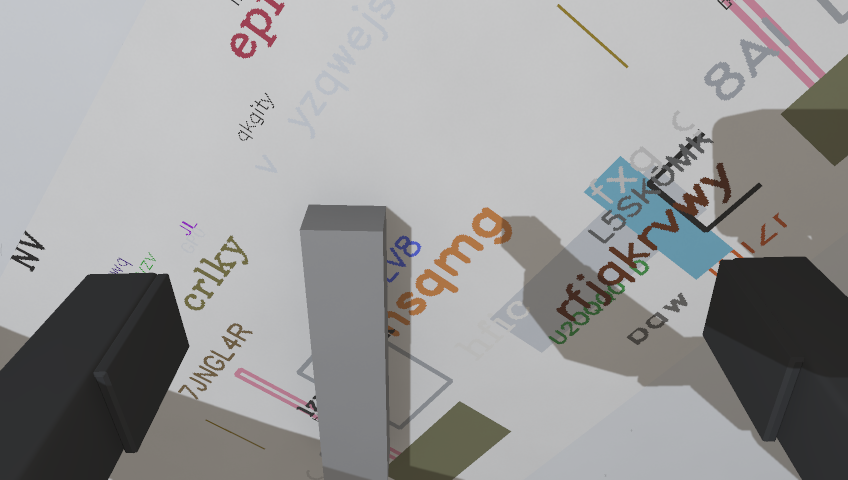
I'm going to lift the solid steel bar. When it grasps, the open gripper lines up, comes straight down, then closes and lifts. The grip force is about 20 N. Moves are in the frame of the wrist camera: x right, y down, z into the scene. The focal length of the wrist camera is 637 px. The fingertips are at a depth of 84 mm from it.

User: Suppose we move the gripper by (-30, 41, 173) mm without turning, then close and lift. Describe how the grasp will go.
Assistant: It's held firmly, and lifts cleanly.

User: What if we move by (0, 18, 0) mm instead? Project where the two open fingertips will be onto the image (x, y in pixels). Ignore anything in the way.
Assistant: (180, 446) and (710, 437)

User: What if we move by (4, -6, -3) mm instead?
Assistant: (203, 264) and (754, 250)
